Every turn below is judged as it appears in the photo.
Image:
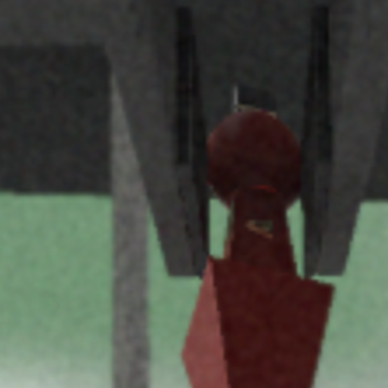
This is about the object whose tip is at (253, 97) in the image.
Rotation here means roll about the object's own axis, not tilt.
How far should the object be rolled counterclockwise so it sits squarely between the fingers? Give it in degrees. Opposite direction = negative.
+16
